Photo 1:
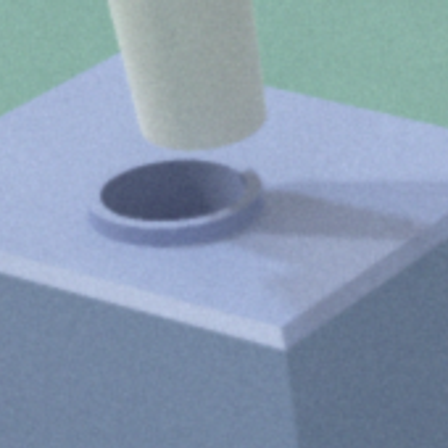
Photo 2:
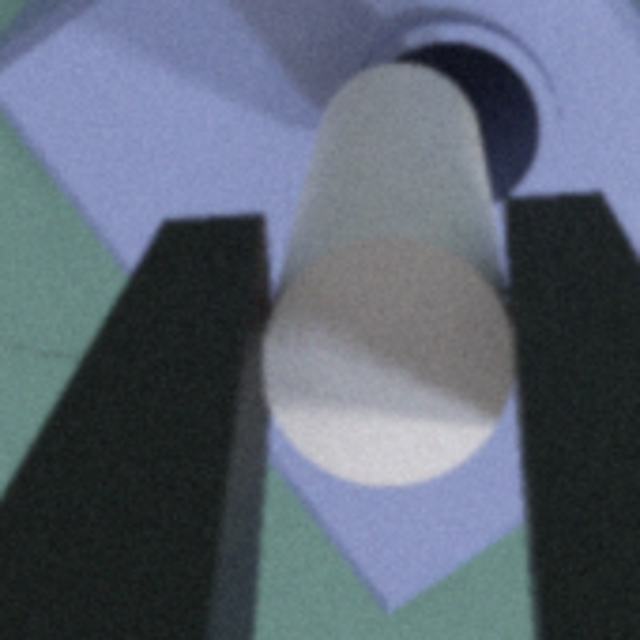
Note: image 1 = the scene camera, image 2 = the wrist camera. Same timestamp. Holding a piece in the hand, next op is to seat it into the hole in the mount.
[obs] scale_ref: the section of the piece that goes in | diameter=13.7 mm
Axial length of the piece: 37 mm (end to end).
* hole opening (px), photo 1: (173, 190)
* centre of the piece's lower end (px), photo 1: (204, 119)
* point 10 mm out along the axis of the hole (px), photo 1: (158, 92)
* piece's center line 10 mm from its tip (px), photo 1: (185, 22)
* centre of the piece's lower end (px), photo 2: (398, 143)
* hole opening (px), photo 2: (450, 128)
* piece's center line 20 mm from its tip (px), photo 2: (393, 245)
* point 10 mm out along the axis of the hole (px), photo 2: (444, 180)
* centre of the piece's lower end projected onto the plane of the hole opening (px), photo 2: (405, 107)
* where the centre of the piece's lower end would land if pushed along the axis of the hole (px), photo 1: (213, 189)

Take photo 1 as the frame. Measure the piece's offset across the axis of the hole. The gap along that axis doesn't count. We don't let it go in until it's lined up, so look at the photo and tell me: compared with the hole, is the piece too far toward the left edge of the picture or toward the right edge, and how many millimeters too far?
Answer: Toward the right edge, 3.9 mm

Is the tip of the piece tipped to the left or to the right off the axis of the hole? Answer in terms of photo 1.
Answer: right

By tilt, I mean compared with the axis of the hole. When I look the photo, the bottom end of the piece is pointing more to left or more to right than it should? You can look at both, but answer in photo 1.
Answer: right

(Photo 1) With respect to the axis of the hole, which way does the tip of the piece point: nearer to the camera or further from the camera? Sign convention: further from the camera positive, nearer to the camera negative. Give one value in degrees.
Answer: +4.1

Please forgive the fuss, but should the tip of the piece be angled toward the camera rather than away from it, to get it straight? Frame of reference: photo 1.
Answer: Yes

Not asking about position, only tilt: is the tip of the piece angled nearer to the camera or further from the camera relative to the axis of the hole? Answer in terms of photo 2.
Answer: further

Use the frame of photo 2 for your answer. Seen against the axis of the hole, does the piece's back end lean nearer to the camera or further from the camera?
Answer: nearer
